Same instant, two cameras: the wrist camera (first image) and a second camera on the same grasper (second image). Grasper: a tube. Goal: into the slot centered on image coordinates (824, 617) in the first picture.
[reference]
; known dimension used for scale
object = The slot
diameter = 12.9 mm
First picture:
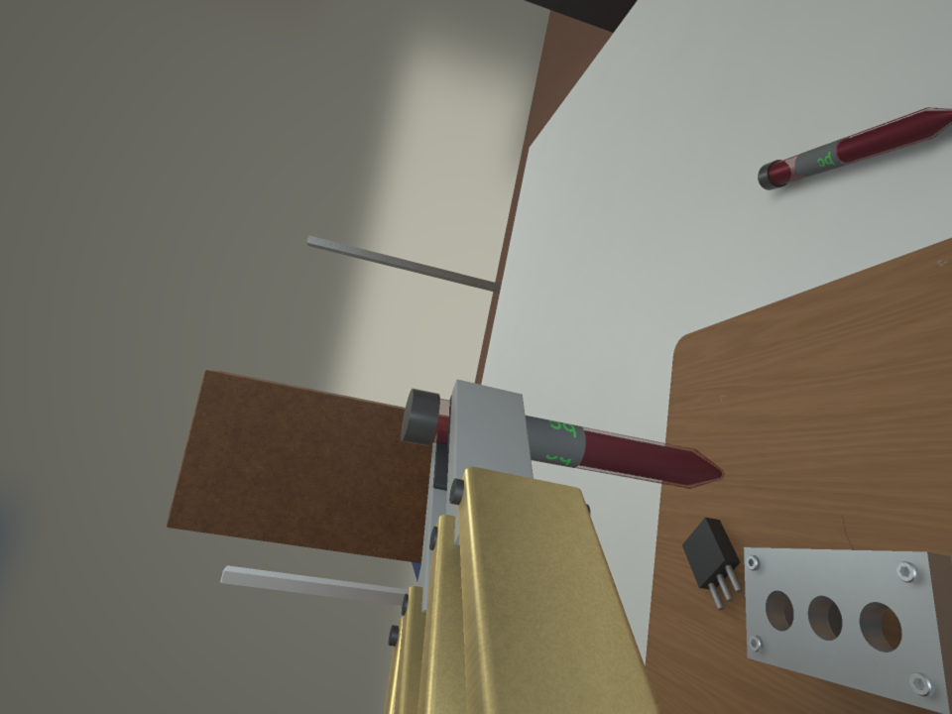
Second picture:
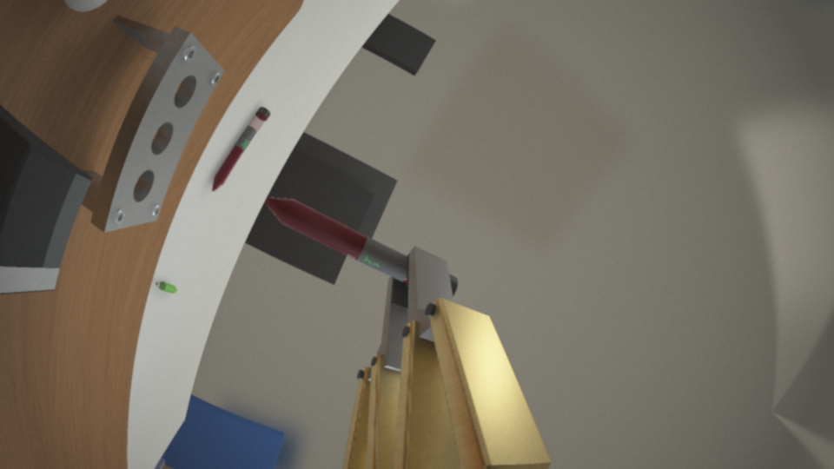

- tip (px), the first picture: (721, 474)
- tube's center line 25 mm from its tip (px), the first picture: (650, 460)
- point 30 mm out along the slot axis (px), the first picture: (742, 606)
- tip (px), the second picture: (267, 200)
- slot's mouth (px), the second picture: (162, 138)
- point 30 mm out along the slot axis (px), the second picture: (224, 171)
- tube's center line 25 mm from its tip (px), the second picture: (314, 224)
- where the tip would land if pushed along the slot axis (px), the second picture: (194, 162)
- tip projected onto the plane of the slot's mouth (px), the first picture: (833, 496)
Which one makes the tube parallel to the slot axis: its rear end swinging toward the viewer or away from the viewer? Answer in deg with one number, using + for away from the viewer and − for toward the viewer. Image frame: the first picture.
1
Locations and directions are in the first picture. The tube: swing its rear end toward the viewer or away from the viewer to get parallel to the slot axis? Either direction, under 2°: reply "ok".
ok
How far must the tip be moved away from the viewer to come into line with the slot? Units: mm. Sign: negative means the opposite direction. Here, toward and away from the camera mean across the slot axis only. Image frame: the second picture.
-37.7
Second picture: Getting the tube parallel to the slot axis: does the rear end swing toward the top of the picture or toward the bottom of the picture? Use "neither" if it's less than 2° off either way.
neither
